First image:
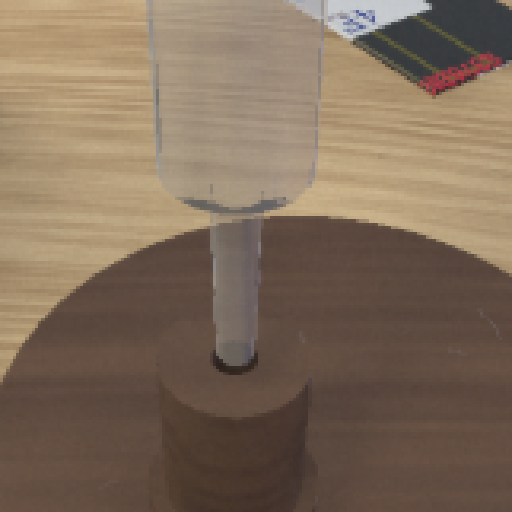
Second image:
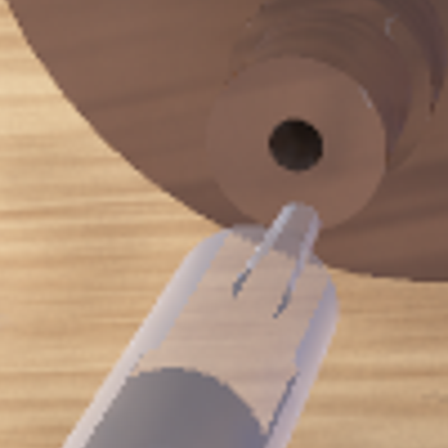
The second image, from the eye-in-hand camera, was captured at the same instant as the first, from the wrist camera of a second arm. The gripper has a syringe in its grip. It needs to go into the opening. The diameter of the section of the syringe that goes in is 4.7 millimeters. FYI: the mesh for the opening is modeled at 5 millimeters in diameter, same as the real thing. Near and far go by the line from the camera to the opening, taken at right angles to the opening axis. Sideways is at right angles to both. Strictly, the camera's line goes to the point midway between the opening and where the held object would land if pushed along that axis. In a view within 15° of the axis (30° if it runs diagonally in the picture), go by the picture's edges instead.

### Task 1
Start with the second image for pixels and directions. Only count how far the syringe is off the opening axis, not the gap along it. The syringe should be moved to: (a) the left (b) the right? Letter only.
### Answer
a
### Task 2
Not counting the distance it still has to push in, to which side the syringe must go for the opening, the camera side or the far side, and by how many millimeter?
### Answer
To the camera side, 4.1 mm.
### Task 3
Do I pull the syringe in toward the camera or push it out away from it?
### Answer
Pull it in toward the camera, 4.1 mm.
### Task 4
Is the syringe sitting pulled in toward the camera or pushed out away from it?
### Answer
Pushed out away from the camera, 4.1 mm.
